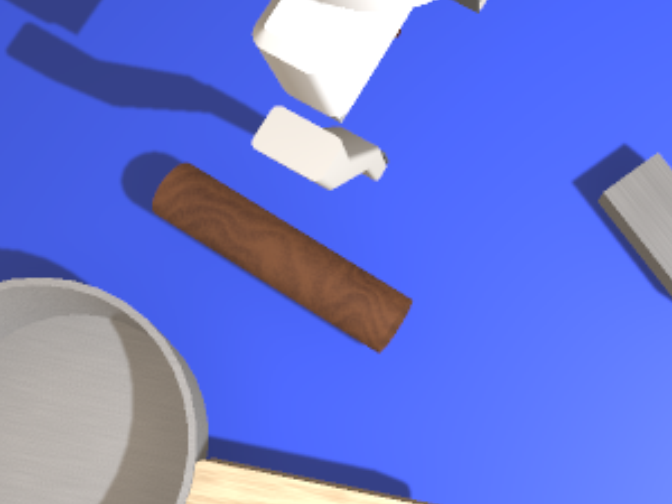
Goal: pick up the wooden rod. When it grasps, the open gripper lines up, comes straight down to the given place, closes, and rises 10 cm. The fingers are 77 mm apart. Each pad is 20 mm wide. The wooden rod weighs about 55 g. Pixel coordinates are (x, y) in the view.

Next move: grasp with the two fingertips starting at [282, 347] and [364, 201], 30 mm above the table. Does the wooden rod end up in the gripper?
No
